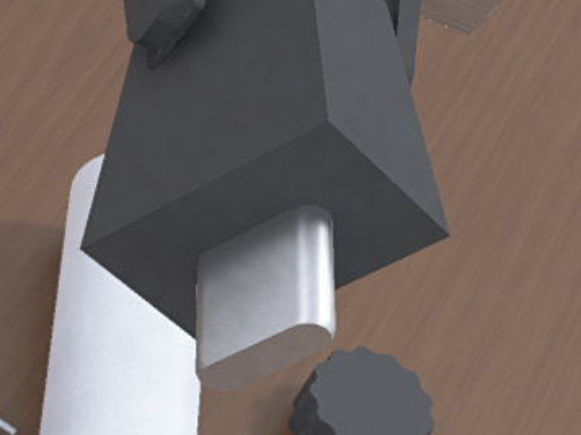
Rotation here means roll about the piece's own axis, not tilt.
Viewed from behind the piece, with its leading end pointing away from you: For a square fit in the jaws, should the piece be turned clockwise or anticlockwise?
Clockwise
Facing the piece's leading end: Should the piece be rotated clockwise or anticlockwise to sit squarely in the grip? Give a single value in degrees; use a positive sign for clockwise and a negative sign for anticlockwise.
-24
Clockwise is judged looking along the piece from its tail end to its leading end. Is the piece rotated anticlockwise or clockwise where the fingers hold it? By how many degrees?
24° anticlockwise
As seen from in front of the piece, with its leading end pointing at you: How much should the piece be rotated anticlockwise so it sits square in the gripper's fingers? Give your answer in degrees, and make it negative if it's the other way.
+24
